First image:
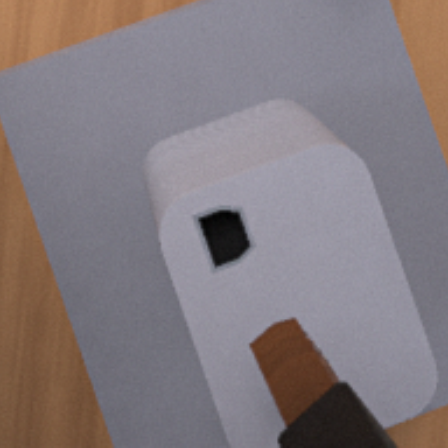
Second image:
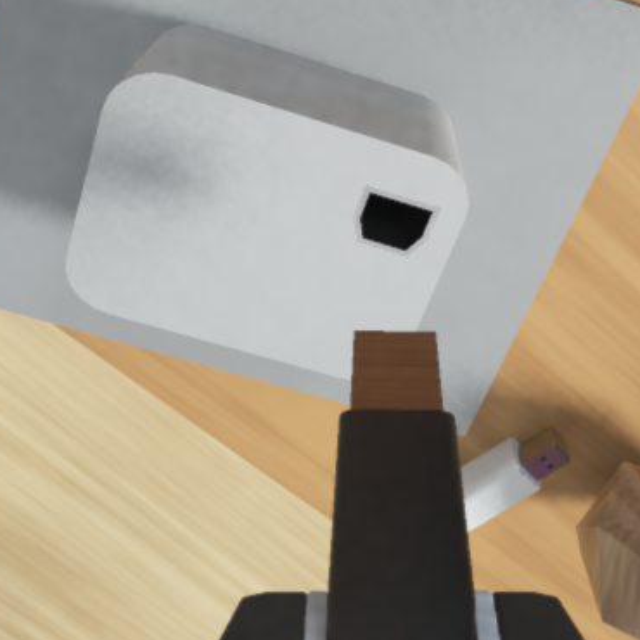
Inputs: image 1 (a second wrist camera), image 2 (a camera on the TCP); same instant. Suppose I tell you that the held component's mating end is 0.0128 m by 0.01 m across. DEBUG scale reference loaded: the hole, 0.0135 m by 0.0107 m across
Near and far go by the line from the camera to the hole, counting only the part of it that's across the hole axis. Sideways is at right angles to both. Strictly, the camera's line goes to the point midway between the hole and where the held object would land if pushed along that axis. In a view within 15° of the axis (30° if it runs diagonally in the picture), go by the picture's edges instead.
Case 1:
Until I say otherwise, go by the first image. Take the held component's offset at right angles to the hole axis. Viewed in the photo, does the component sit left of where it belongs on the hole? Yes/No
No

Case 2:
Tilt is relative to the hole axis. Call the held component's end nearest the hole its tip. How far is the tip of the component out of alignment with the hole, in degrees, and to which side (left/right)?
2 degrees, left

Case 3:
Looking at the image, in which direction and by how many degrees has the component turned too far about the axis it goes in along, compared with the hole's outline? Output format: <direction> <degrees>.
counterclockwise 19

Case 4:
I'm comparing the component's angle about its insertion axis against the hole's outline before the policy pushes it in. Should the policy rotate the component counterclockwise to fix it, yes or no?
No.
